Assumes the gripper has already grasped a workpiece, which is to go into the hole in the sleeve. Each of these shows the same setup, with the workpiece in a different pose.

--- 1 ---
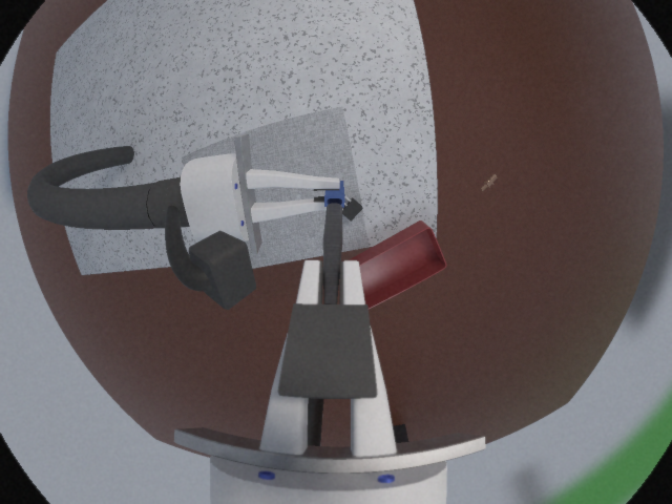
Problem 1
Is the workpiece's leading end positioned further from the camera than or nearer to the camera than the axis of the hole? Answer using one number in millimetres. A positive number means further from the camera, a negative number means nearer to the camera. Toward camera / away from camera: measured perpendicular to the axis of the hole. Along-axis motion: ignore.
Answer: 0
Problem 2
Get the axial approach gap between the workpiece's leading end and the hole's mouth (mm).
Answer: 7 mm

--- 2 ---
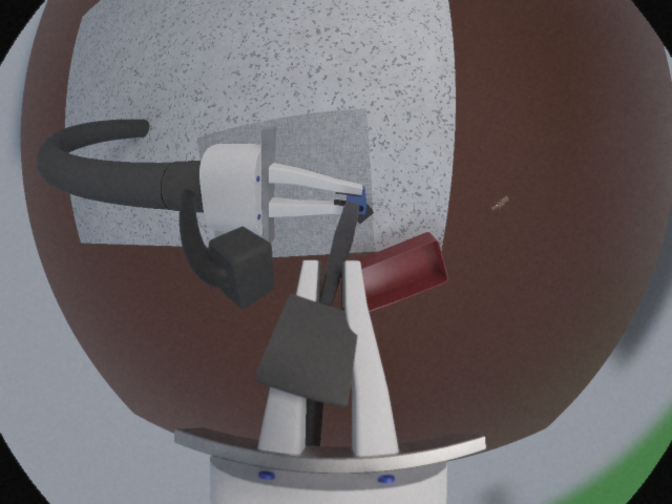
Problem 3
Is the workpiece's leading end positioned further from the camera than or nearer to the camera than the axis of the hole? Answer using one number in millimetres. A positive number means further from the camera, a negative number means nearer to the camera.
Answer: -6
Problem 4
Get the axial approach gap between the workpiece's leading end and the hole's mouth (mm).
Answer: 5 mm

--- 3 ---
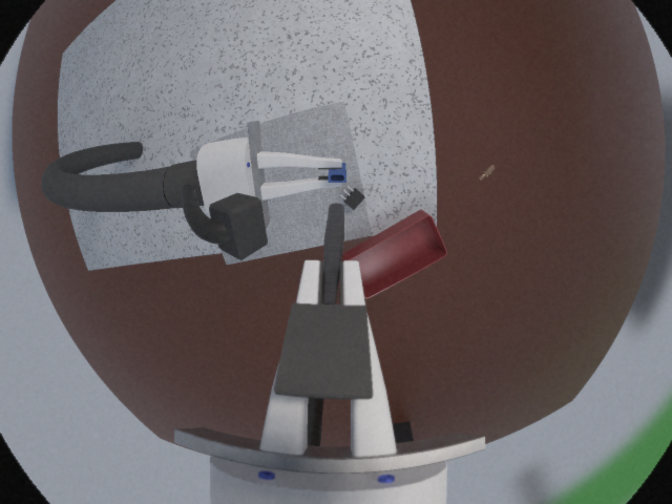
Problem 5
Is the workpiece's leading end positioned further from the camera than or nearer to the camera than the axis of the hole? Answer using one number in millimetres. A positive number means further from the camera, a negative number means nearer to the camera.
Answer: 12
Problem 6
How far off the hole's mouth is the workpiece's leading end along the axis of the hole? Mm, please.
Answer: Hard to tell from this far: probably 24 to 47 mm. A closer look would settle it.

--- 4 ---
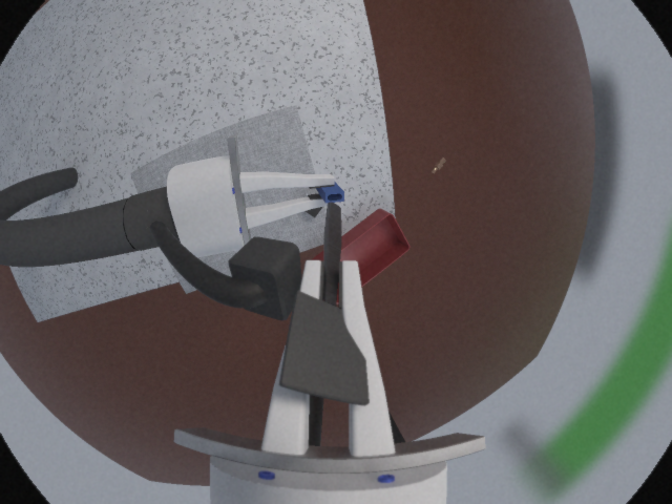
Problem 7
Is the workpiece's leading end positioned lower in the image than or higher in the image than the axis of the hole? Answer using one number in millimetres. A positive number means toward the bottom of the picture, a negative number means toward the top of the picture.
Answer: 1
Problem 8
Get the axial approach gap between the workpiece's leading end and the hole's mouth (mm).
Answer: 13 mm

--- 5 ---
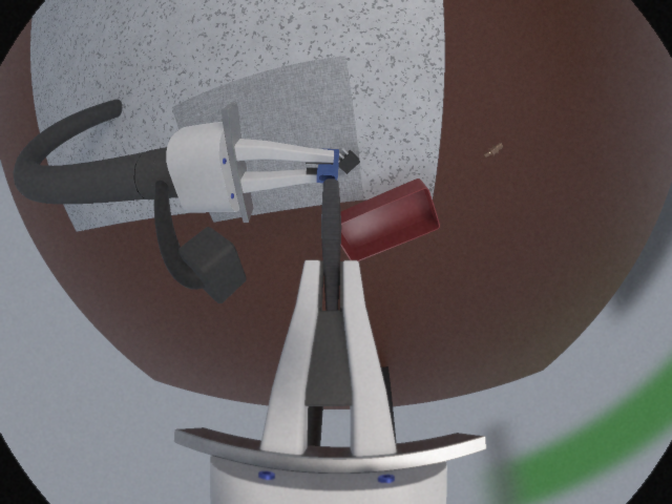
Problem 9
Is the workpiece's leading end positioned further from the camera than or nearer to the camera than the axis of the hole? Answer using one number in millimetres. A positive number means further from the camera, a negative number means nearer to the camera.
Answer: -3
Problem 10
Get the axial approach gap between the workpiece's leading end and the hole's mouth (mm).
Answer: 7 mm

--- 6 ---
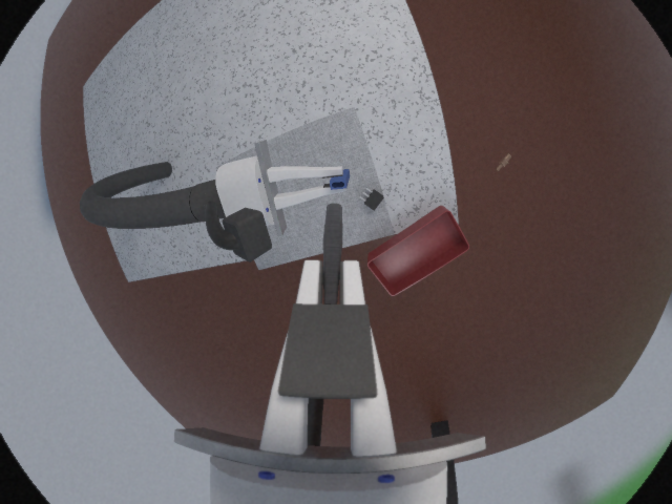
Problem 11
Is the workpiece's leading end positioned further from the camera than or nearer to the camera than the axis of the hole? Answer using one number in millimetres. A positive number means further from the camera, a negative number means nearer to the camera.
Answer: -2
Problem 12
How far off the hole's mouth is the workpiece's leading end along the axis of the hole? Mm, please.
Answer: Hard to tell from this far: probably 43 to 68 mm. A closer look would settle it.

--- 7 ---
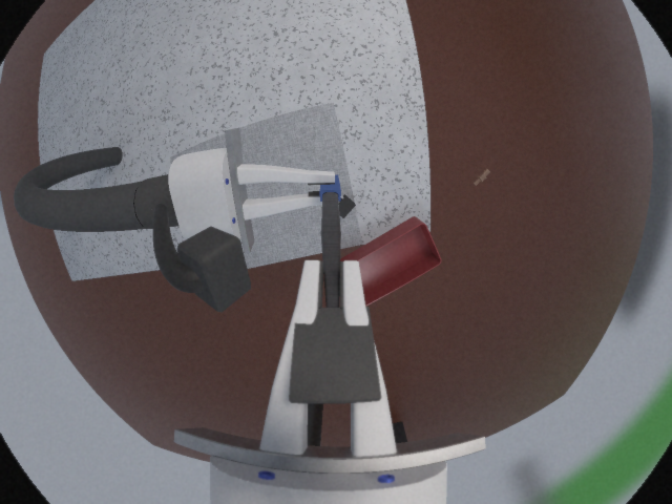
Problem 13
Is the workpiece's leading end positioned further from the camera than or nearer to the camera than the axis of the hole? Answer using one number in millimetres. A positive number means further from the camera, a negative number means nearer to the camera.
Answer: -2
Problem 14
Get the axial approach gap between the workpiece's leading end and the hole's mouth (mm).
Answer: 1 mm

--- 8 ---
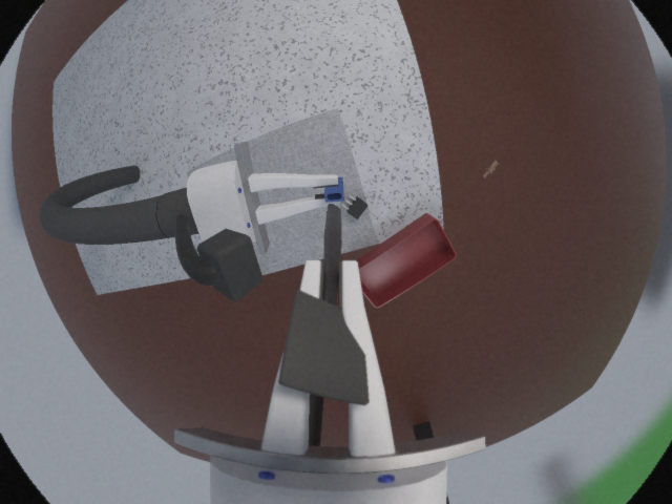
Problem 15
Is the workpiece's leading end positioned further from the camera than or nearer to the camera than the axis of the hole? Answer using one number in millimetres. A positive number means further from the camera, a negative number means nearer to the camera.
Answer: 3
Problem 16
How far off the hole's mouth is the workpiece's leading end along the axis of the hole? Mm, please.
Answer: Hard to tell from this far: probably 5 to 27 mm. A closer look would settle it.
